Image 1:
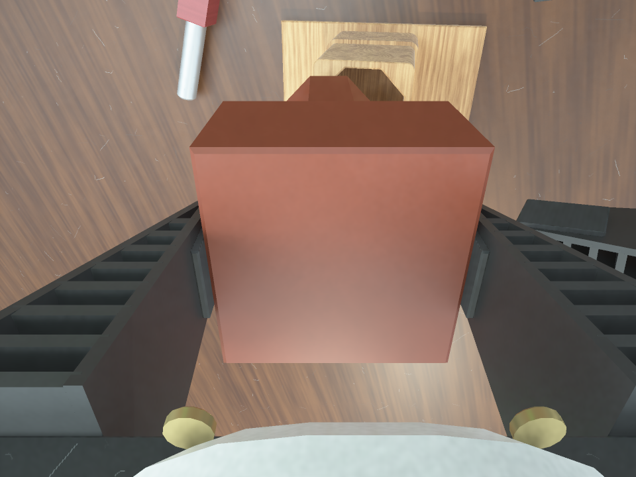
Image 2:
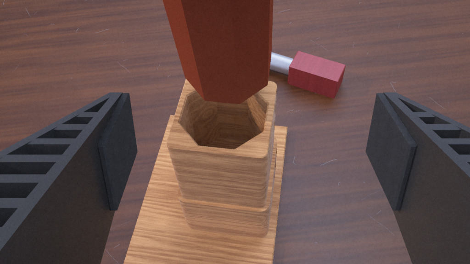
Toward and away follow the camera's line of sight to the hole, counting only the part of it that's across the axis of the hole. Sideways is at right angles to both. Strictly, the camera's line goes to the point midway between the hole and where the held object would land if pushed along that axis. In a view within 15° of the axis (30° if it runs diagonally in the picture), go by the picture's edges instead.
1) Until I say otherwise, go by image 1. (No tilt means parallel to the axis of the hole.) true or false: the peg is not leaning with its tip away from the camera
false
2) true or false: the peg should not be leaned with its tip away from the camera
true
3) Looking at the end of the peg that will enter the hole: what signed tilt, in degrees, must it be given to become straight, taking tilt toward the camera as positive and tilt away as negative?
5°
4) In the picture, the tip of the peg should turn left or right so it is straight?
right
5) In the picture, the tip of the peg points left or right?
left
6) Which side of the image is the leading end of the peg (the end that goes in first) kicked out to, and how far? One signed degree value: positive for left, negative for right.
9°
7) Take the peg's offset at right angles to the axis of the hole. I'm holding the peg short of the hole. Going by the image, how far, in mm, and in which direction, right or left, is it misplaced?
12.2 mm, left
